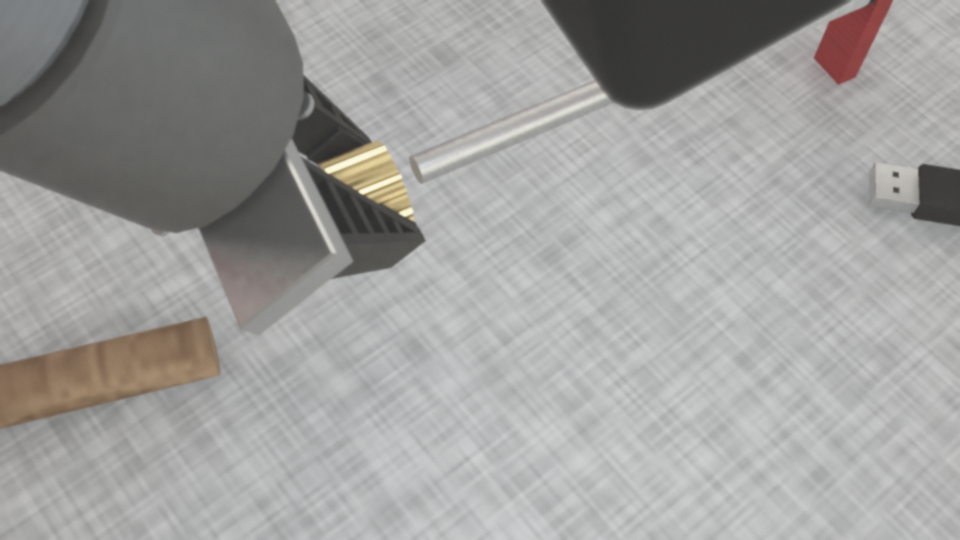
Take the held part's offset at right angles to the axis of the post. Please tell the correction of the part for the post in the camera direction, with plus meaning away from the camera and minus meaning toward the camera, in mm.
-3.2 mm
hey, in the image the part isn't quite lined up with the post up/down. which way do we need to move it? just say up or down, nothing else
up
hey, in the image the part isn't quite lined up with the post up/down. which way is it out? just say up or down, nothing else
down
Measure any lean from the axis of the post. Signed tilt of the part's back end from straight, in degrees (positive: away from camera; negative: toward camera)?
+3°
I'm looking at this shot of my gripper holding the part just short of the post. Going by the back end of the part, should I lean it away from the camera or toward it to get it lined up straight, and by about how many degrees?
Toward the camera, 3°
